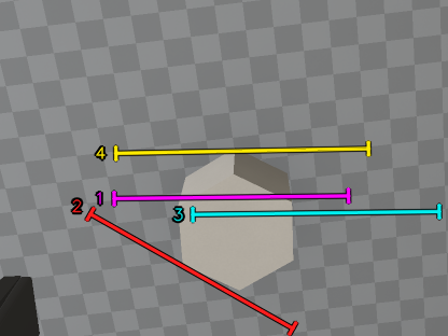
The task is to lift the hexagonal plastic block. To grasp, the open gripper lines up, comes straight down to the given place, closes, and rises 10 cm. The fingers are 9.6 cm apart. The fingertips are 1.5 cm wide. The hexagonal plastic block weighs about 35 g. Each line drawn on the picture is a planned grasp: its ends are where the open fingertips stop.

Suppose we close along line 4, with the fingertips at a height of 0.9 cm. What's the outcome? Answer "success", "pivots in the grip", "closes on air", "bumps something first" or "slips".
slips
